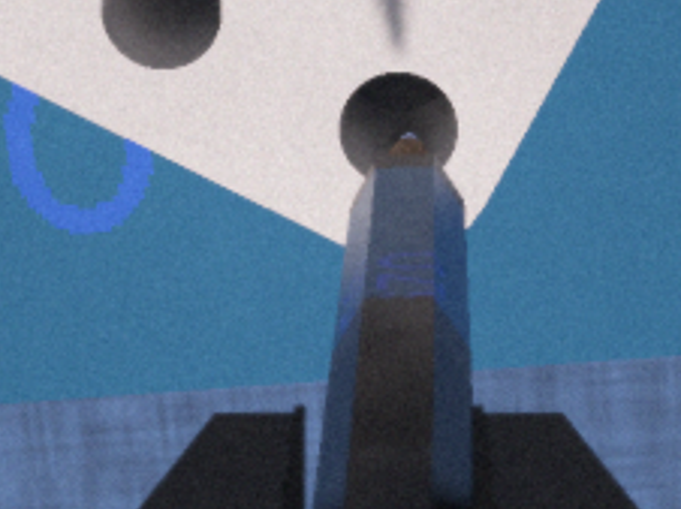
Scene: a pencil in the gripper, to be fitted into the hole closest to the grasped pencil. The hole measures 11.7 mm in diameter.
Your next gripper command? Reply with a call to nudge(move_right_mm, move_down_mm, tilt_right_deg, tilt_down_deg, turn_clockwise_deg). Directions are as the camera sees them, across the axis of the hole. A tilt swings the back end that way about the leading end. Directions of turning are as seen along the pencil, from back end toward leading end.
nudge(-1.1, 0.7, 1, 0, 0)

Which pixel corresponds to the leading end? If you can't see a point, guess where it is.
(410,137)

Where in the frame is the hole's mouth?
(398,130)

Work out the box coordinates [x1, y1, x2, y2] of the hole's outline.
[338, 71, 458, 187]

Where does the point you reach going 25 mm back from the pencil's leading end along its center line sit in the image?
(406,217)

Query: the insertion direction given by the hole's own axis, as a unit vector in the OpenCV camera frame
[0.01, -0.33, 0.94]

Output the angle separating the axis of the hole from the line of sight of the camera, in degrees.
14.9

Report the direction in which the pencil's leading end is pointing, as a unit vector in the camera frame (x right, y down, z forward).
[0.02, -0.34, 0.94]

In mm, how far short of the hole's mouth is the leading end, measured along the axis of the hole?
Unclear when looking along the axis: about 0 to 9 mm. A side view would settle it.

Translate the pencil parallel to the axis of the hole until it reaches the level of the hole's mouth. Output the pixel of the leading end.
(410,123)

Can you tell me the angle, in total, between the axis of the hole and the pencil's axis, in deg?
0.8
